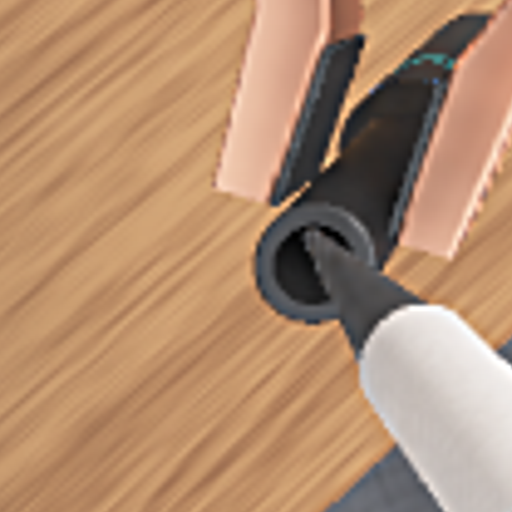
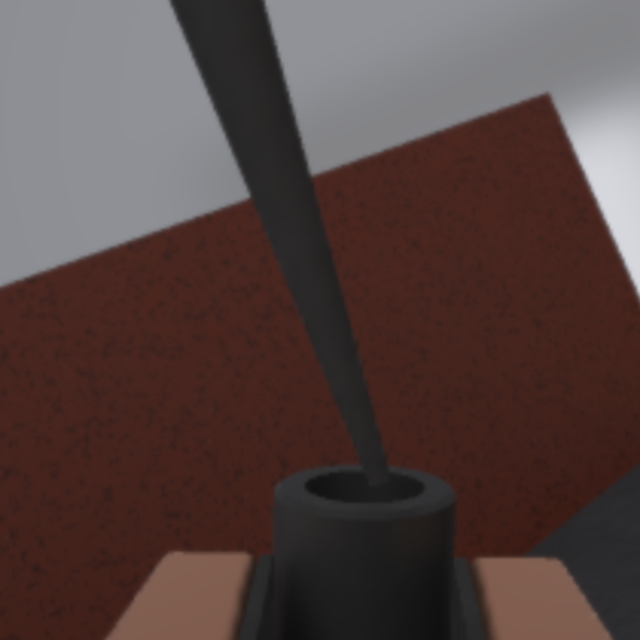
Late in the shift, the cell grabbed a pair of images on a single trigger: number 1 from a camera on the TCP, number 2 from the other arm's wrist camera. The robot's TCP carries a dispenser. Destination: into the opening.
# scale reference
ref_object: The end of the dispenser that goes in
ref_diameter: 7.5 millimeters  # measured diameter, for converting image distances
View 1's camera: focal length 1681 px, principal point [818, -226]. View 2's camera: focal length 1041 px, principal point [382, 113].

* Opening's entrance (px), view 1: [313, 264]
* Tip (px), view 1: [311, 236]
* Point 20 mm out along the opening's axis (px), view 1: [263, 326]
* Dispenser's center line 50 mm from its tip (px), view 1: [420, 365]
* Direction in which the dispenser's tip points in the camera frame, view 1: [-0.43, 0.06, 0.90]
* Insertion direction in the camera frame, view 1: [-0.07, 0.02, 1.00]
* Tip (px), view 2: [380, 479]
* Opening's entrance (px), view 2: [364, 486]
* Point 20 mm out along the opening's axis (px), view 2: [371, 188]
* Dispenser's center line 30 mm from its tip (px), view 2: [230, 36]
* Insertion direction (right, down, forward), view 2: [-0.02, 1.00, -0.08]
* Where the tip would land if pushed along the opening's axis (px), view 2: [379, 499]
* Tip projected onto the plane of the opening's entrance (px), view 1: [314, 233]
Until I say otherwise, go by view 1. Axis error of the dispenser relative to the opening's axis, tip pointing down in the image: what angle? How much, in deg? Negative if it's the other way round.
2
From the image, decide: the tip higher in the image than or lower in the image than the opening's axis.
Higher
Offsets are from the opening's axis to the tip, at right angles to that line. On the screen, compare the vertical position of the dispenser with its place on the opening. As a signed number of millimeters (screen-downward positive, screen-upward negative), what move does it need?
+3 mm
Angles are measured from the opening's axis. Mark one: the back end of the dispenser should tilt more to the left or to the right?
left
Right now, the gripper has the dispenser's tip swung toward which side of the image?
Left
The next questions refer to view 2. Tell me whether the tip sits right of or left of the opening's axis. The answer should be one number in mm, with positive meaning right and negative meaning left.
1
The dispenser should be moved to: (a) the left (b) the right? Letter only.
a
